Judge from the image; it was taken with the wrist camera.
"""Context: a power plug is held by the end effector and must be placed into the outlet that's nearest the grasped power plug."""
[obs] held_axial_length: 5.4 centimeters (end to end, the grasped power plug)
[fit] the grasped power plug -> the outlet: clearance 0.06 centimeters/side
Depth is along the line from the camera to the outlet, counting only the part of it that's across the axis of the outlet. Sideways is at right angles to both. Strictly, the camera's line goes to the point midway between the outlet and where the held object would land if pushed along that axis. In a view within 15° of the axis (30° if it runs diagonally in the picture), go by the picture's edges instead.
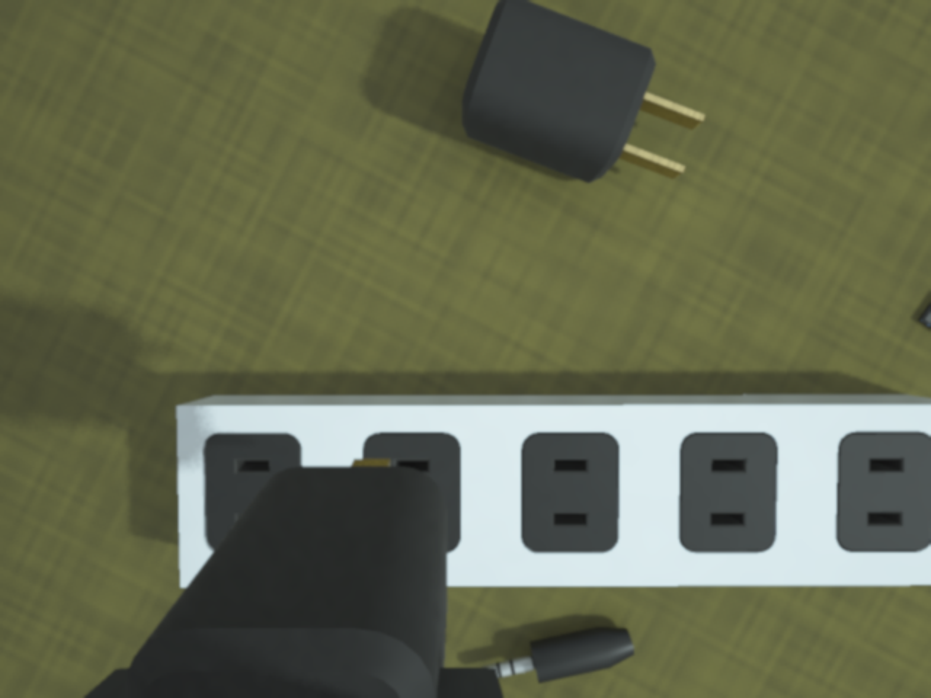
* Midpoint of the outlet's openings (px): (411, 493)
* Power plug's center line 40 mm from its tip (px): (317, 665)
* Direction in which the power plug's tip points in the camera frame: [0.00, -0.22, 0.98]
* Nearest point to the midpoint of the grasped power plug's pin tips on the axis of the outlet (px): (396, 544)
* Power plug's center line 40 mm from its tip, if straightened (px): (317, 602)
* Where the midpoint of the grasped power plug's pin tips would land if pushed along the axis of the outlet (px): (394, 455)
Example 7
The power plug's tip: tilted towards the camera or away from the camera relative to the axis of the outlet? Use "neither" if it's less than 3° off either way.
Towards
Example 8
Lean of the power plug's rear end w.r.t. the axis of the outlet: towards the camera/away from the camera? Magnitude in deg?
Away, 10°
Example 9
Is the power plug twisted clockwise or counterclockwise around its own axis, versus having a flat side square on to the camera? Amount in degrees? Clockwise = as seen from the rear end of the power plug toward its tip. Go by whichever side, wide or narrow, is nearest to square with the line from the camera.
Counterclockwise, 19°
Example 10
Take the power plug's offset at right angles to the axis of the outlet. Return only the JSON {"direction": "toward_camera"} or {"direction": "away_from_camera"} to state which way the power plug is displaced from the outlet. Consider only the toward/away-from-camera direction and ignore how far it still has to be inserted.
{"direction": "toward_camera"}
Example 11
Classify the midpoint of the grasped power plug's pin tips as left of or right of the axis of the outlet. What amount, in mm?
Left, 7 mm
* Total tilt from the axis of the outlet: 11°
